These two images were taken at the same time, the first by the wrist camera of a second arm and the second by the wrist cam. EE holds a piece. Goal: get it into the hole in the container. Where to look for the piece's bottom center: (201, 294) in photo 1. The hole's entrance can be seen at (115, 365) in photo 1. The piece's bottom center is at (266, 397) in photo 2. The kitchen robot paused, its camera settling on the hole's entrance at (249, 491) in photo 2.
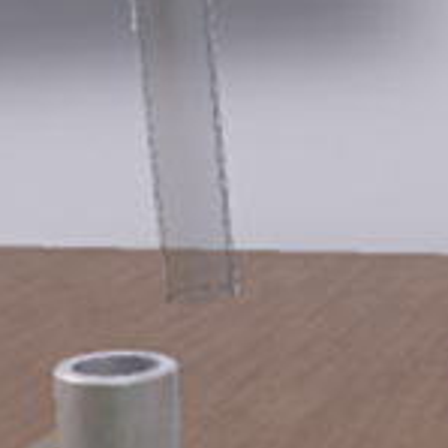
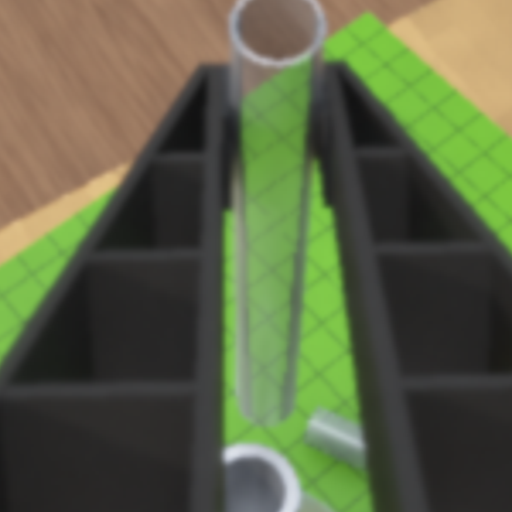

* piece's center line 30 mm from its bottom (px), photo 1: (178, 77)
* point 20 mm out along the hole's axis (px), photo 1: (109, 223)
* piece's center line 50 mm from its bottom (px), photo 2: (269, 284)
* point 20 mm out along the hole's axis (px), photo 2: (249, 444)
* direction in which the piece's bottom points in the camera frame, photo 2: [0.03, 0.56, 0.83]
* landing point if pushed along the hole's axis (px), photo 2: (265, 418)
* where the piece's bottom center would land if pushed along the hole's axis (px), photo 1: (202, 353)

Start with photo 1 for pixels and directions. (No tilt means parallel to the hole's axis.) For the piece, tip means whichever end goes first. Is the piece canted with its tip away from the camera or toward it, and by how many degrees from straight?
Tip away from the camera, 3°

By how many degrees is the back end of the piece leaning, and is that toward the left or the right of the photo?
5°, toward the left.

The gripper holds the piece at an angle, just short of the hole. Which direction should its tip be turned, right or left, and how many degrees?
Left, 5 degrees

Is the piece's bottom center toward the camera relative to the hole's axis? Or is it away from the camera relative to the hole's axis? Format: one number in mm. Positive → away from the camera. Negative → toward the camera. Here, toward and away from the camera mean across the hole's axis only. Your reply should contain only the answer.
4.9

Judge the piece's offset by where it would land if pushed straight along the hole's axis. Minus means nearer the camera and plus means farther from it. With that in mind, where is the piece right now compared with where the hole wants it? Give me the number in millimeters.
+4.9 mm

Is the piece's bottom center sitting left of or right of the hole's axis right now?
right

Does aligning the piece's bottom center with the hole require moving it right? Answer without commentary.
no

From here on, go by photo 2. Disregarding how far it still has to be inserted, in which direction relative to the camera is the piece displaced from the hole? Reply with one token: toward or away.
away

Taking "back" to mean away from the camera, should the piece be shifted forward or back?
forward
